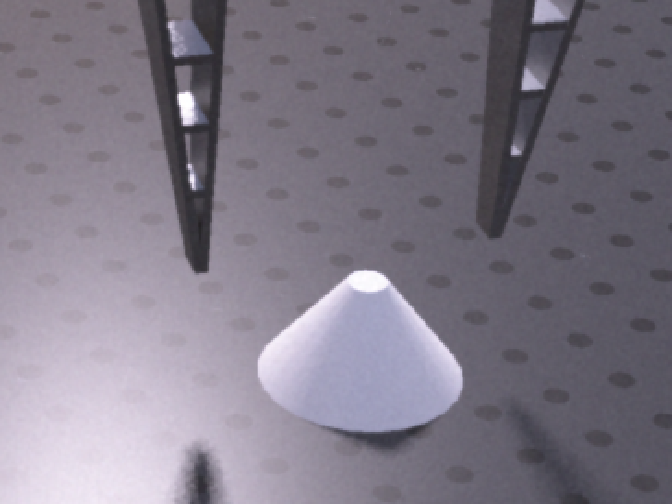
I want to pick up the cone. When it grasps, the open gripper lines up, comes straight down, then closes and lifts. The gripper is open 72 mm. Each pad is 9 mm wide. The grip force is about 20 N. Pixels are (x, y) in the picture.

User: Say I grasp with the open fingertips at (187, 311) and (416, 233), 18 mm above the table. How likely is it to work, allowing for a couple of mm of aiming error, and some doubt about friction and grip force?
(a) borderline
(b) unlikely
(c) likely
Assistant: b
